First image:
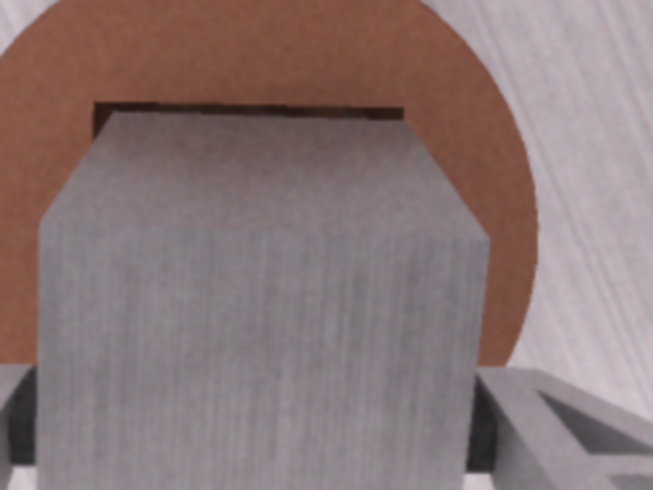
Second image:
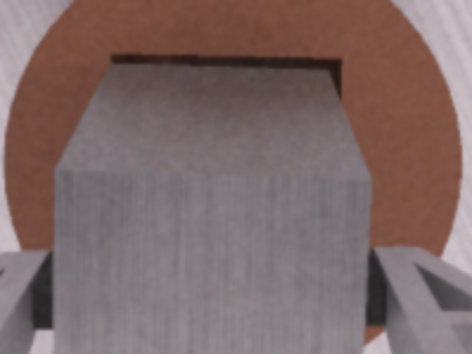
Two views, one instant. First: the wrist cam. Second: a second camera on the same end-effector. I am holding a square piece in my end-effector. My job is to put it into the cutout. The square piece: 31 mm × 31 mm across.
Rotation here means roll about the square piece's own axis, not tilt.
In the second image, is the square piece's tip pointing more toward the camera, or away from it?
Away

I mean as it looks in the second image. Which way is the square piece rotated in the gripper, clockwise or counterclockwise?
Clockwise
